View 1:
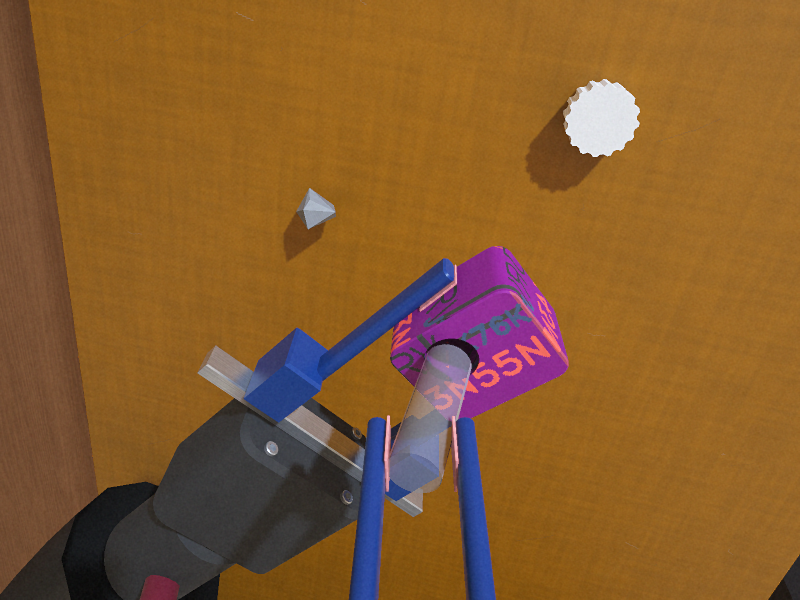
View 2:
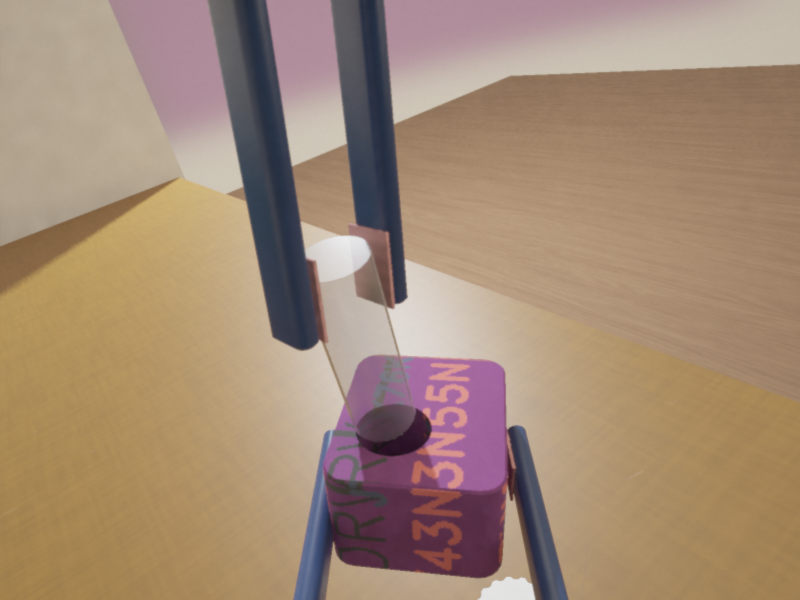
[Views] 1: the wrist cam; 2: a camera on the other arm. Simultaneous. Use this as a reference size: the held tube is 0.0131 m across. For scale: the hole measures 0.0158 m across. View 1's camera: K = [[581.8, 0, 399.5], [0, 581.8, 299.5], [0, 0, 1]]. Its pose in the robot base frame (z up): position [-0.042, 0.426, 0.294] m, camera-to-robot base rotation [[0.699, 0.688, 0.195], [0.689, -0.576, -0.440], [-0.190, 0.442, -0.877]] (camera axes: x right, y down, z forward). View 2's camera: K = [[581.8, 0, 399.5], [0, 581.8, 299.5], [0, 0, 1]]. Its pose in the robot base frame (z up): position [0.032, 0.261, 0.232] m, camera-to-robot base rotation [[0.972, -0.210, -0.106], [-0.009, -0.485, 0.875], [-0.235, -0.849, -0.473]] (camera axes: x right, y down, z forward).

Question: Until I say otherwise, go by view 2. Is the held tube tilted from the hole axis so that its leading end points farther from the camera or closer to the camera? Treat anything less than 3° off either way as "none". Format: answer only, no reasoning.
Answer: farther
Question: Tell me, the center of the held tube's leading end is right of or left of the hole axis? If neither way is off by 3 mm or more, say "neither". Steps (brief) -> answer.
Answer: Leading end at [385, 418], hole at [393, 428]
Gap along the axis ≈ 2.3 mm
Pushed straight in, it lands at [385, 427]
Its miss has a component of 8.0 px left
Scale that way ≈ 4.81 px/mm
Offset = 8.0 / 4.81 = 1.7 mm
Final answer: neither
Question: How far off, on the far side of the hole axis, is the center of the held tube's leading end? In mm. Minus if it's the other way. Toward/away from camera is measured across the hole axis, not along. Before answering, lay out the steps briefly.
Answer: View 2: leading end at [385, 418], hole at [393, 428]
View 1: leading end at [449, 361], hole at [451, 360]
Let g be the gap along the axis, d the offset away from view 2's camera, and s the offset to the right in view 2
s ≈ -1.7 mm
In view 2 it looks 2.2 mm out along the axis: 0.75 g + 0.66 d + 0.01 s = 2.2
In view 1 it looks 0.3 mm out along the axis: 0.65 g - 0.54 d + 0.53 s = 0.3
Solving: g = 2.4 mm, d = 0.6 mm
Final answer: 0.6
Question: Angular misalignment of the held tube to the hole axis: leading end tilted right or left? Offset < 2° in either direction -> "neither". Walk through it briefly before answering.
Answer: Leading end at [385, 418]
30 mm back along its center line: [348, 306]
If it were straight, that would be at [375, 290]
The difference has a component of 27.8 px left
At about 5.62 px/mm, that's 27.8 / 5.62 = 4.9 mm
Its tail end leans asin(4.9 / 30) = 9° that way, so its leading end points right
Final answer: right
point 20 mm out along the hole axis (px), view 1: [452, 410]
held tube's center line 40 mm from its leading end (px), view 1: [413, 471]
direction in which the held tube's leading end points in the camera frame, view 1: [0.27, -0.54, 0.80]
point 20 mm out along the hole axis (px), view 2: [388, 348]
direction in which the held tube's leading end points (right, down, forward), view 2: [0.20, 0.78, 0.60]
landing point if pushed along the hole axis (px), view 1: [448, 355]
